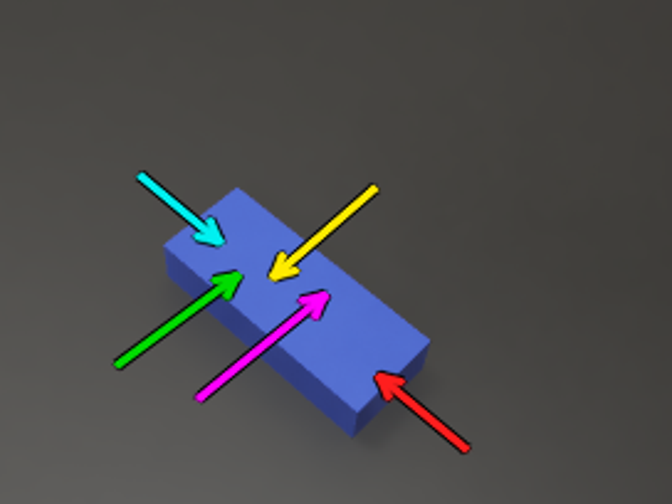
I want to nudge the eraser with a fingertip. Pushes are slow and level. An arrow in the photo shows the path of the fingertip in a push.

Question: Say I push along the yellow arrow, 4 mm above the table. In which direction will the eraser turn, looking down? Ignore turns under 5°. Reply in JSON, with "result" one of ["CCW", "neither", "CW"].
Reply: {"result": "CCW"}
